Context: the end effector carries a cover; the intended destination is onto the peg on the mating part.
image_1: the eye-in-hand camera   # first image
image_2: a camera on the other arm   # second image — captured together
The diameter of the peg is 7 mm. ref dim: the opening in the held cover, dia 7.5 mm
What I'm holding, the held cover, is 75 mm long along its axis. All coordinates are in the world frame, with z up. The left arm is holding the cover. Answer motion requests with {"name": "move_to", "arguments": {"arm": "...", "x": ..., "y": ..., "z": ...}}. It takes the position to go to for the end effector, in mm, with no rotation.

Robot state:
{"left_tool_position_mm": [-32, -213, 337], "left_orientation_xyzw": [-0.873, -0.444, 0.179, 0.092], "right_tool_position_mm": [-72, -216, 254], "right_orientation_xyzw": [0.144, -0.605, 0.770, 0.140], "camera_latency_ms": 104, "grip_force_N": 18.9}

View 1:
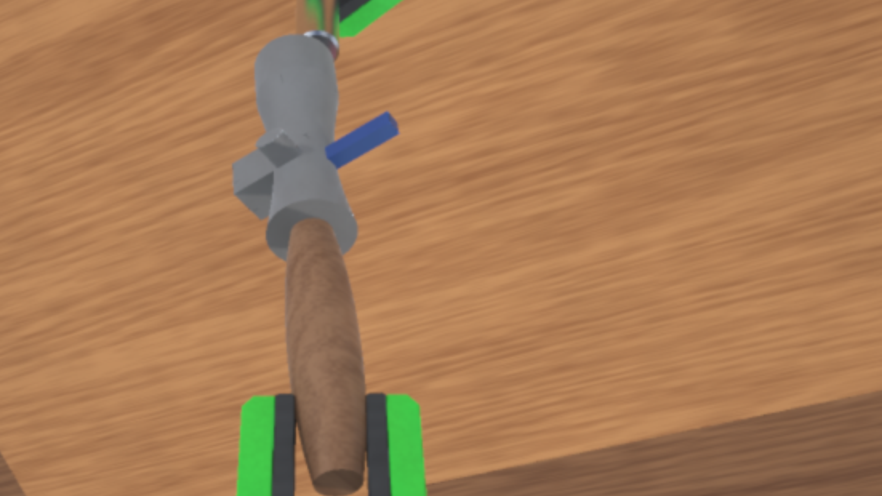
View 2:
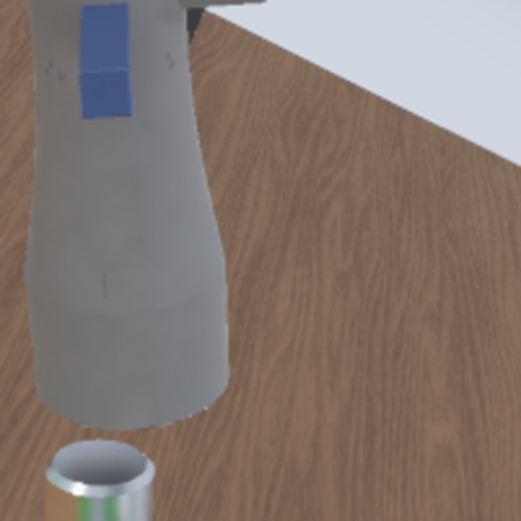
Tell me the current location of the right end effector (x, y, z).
[-72, -216, 254]
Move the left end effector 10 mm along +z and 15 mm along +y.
{"name": "move_to", "arguments": {"arm": "left", "x": -32, "y": -198, "z": 347}}
